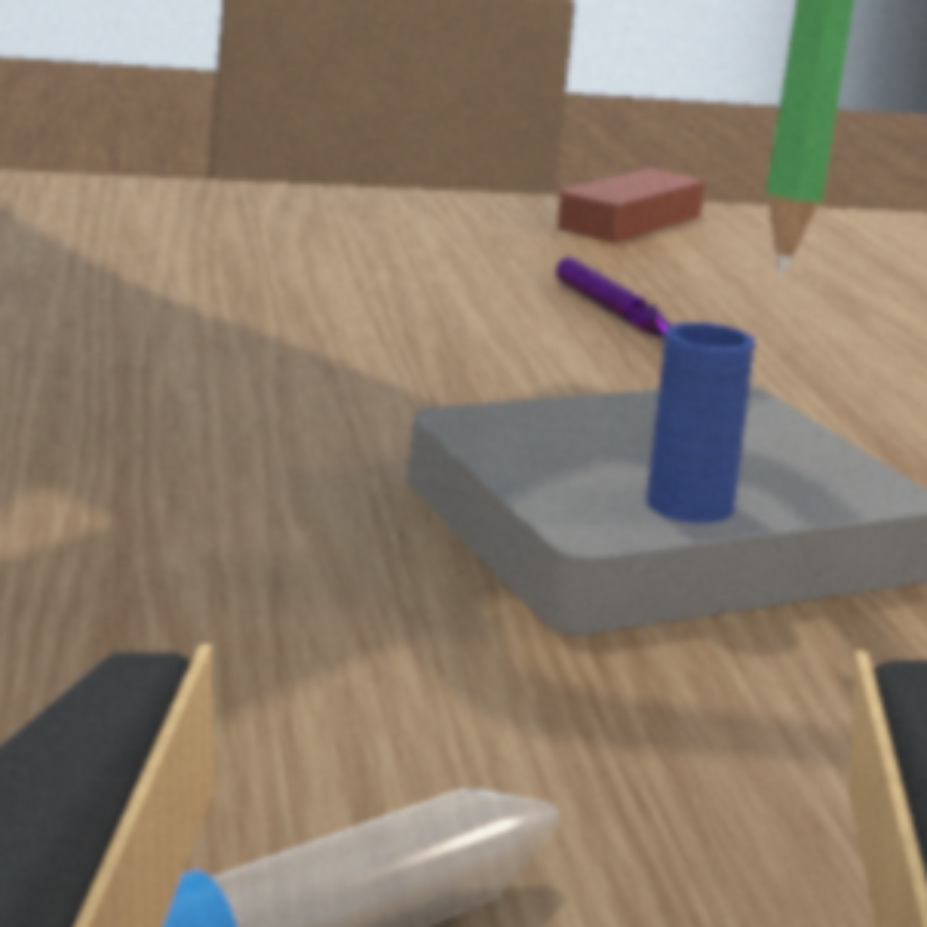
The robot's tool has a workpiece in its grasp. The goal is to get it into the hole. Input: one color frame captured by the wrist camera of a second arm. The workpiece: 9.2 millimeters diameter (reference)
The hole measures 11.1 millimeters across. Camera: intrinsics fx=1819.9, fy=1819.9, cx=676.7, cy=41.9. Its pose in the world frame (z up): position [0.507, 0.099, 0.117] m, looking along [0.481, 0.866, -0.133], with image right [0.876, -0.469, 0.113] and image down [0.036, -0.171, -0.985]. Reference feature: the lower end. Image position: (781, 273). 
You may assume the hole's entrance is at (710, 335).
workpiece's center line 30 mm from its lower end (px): (813, 71)
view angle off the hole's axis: 73 degrees
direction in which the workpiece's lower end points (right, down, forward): [-0.15, 0.99, 0.07]
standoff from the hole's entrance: 12 mm
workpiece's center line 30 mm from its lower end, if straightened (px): (806, 72)
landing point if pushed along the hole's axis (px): (771, 352)
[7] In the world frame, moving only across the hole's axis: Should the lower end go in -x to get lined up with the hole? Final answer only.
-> yes
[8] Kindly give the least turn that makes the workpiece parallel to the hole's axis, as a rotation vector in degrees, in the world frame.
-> [2, -4, 0]
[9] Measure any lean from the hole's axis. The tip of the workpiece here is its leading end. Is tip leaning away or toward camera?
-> toward
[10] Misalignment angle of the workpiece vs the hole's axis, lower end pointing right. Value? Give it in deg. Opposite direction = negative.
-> -2
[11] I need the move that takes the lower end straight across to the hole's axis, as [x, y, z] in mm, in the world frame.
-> [-5.5, 8.7, 0.0]
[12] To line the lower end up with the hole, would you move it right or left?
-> left
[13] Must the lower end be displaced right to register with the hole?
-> no
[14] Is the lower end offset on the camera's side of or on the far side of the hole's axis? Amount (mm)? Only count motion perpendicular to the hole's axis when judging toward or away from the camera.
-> camera's side, 4 mm
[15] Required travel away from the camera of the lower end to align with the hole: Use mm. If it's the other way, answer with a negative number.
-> +4
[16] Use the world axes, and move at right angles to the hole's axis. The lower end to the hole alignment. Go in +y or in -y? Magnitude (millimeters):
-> +y, 9 mm
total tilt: 4 degrees
